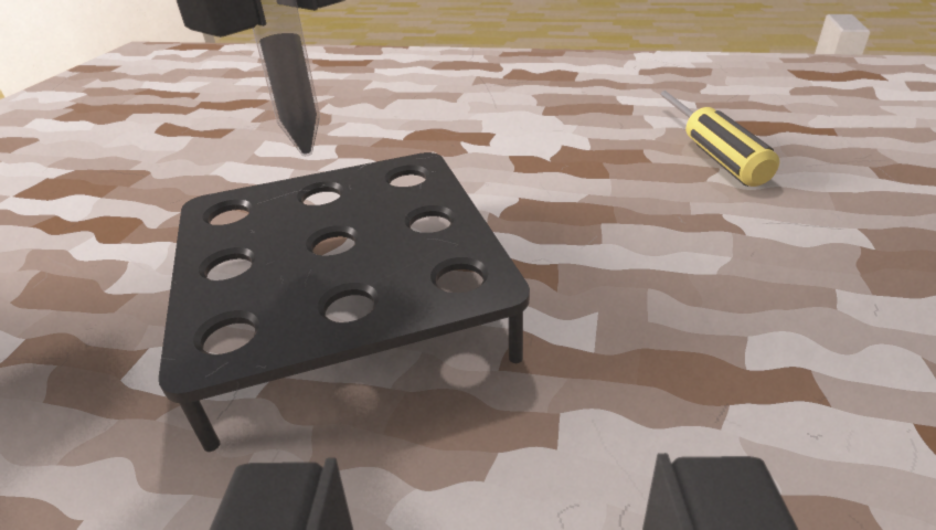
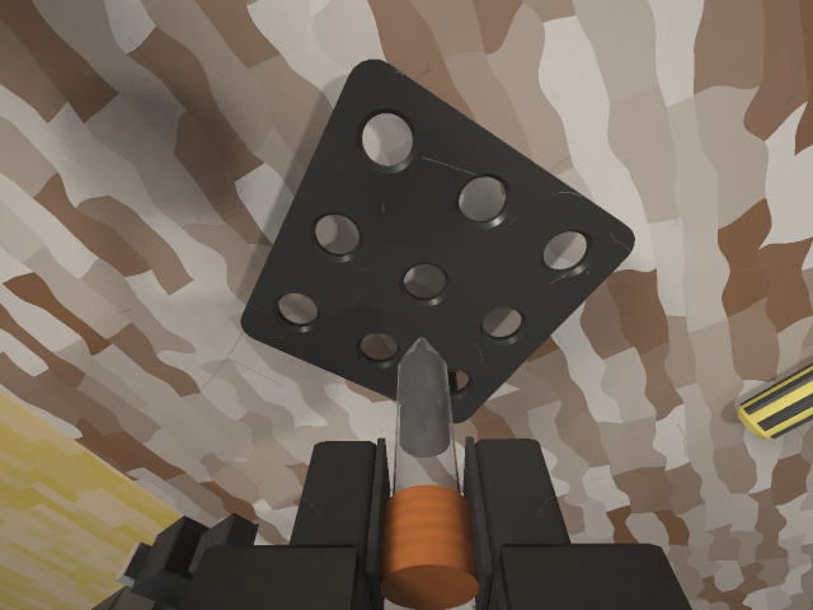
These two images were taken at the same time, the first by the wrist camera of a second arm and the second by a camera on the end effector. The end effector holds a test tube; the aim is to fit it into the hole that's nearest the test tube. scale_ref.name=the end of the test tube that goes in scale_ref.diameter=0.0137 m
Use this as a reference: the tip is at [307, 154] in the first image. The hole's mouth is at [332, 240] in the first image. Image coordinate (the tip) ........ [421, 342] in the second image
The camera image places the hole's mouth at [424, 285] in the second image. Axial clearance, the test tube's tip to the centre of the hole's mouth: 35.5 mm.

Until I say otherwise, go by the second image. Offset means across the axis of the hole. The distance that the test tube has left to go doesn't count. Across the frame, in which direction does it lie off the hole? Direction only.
left
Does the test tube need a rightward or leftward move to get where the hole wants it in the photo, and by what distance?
Rightward, 1.8 mm
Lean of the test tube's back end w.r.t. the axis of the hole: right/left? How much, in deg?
0.3 degrees right
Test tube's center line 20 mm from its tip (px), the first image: [293, 95]
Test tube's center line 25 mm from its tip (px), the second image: [423, 402]
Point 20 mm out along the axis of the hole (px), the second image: [426, 314]
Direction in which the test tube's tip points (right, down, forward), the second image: [0.01, -0.54, 0.84]
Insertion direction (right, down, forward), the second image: [0.02, -0.53, 0.85]
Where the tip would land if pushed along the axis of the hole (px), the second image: [420, 285]
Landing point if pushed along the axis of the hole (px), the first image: [328, 242]
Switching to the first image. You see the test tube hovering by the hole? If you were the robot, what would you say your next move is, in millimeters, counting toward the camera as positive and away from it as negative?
-0.9 mm
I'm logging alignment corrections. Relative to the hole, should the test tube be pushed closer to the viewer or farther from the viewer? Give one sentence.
It should be pushed farther from the viewer.
